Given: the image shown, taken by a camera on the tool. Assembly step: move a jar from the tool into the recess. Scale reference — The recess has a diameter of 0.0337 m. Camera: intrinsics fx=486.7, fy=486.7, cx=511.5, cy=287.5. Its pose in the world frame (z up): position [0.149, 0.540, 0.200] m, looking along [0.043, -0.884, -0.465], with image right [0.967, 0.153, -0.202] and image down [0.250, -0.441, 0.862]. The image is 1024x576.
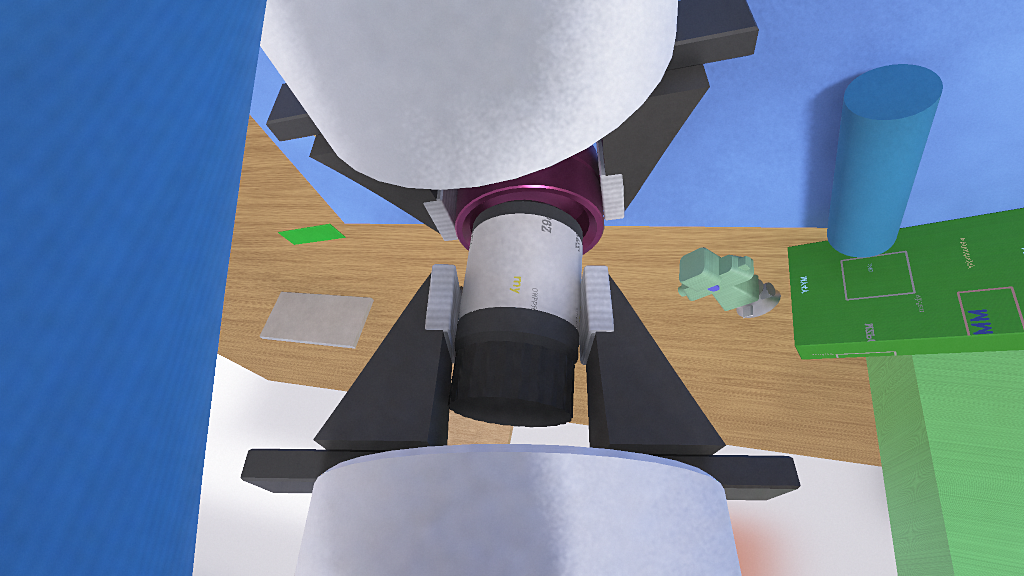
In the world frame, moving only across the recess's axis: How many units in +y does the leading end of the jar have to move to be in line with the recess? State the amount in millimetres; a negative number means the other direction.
-4.0

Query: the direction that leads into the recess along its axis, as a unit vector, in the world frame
[-0.20, 0.00, -0.98]

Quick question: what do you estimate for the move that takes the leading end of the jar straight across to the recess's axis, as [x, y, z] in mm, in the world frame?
[1.1, -4.0, -0.2]

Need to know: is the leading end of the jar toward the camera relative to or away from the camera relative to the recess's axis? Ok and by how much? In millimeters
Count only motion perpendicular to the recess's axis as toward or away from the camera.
4.2 mm toward

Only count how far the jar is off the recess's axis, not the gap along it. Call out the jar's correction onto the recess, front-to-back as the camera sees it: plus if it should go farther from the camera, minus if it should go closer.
+4.2 mm

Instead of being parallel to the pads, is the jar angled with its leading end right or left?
right

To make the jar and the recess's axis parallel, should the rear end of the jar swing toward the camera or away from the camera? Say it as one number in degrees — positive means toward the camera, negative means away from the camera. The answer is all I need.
-1

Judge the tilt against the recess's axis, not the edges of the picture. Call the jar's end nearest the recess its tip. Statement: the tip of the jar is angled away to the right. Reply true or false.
true

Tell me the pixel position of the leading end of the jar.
[528, 228]

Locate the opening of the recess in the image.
[529, 233]

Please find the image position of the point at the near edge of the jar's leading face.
[527, 199]

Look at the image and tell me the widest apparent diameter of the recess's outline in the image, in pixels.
120

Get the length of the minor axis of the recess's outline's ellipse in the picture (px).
66

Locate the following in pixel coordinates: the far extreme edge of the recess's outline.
[529, 262]

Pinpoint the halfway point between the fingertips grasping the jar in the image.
[519, 284]

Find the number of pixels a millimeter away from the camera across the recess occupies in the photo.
1.9

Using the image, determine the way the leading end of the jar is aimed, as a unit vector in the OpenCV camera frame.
[0.10, -0.89, 0.45]

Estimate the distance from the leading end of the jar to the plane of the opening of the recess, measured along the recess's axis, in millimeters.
1.3

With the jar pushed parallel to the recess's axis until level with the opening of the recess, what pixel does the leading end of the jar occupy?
[527, 224]
